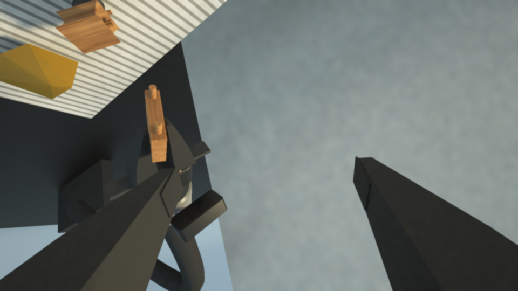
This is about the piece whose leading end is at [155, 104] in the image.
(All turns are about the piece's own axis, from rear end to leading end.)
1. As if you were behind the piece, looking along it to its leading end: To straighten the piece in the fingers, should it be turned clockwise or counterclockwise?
clockwise

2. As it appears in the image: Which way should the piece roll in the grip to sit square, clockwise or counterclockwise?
counterclockwise

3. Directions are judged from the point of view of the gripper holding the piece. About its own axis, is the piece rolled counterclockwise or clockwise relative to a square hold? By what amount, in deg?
counterclockwise, 20°
